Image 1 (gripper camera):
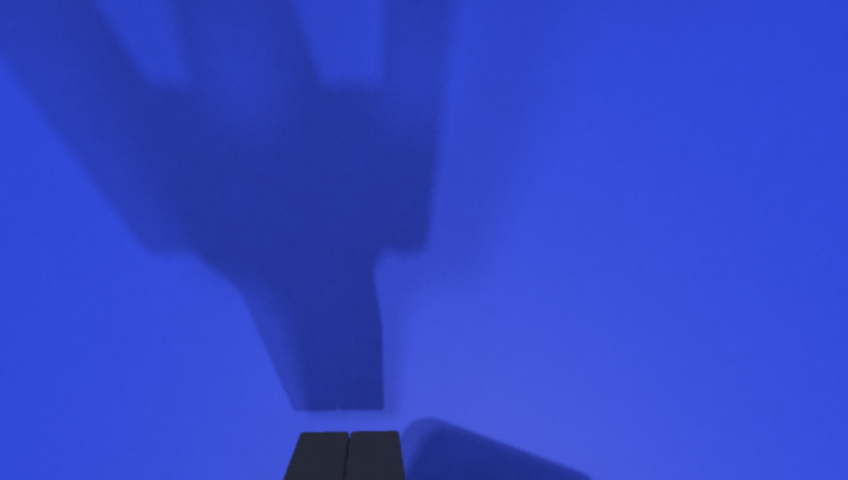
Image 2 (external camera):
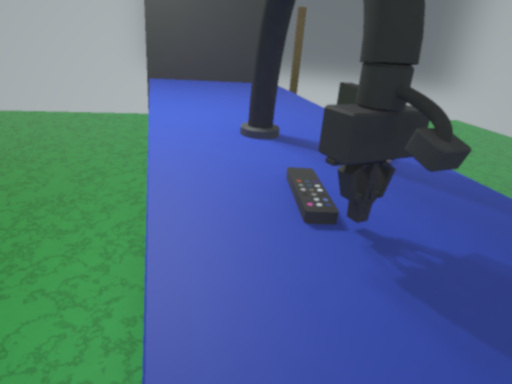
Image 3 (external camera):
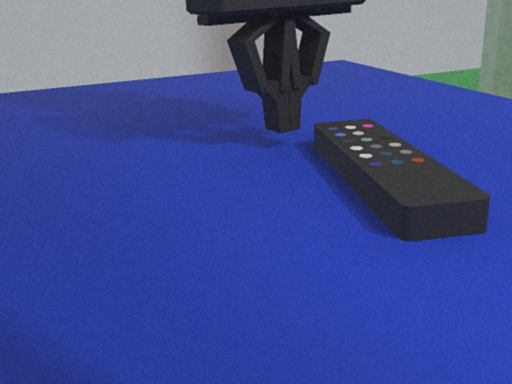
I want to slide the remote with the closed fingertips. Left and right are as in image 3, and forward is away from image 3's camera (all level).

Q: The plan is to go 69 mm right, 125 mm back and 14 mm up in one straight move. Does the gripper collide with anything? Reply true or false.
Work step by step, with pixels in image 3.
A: Path of the gripper's tip: (282, 129) to (433, 159)
Height above the table: 13 mm to 27 mm
After 25 mm, a finger hits the remote at (320, 130).
Answer: true
